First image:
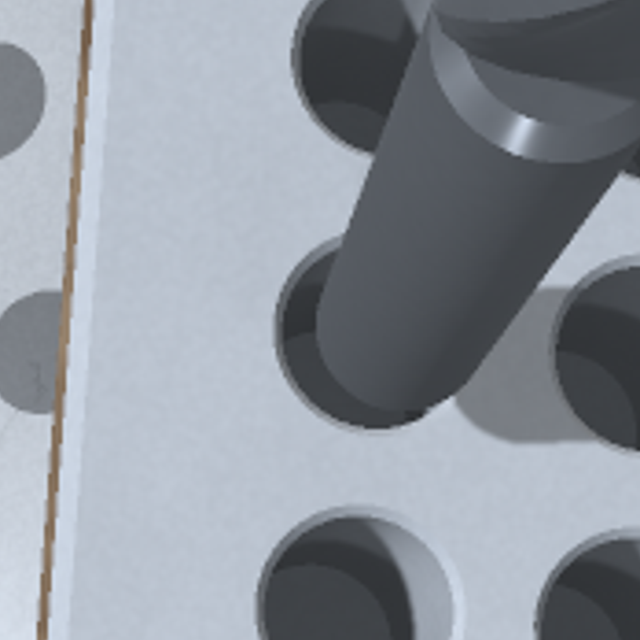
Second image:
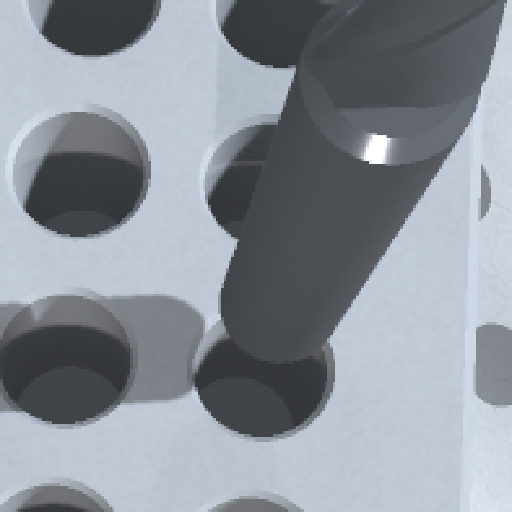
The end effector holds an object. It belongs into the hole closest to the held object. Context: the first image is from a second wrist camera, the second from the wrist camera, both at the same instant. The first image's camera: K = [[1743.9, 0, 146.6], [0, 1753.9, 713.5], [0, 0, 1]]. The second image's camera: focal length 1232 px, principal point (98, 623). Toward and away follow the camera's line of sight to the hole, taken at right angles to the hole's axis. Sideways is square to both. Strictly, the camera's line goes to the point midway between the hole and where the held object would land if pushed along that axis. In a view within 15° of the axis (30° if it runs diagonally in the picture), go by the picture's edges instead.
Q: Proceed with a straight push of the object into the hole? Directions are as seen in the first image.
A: Not yet. Move the object 3 mm up in the image. Then guide it straight in.

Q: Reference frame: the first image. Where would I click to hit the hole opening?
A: (377, 332)

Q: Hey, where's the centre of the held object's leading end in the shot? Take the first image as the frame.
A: (398, 332)

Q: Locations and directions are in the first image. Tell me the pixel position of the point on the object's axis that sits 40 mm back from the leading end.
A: (553, 46)

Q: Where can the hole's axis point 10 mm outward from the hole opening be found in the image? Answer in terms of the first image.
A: (406, 289)

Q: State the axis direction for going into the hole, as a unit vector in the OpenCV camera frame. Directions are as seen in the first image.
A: [-0.06, 0.07, 1.00]

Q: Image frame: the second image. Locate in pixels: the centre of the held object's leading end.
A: (277, 308)

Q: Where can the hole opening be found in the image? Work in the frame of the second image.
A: (261, 369)

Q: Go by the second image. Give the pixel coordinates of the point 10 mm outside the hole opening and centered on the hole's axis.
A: (274, 334)

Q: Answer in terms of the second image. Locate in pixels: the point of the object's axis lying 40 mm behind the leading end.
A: (386, 85)

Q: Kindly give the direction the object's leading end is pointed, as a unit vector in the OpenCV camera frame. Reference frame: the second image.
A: [-0.03, 0.10, 0.99]

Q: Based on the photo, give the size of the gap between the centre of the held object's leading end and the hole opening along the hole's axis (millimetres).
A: 9 mm

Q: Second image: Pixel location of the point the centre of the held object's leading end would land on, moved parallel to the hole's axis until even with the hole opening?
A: (264, 343)

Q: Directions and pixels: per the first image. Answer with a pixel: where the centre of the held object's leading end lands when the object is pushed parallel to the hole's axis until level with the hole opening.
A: (372, 369)
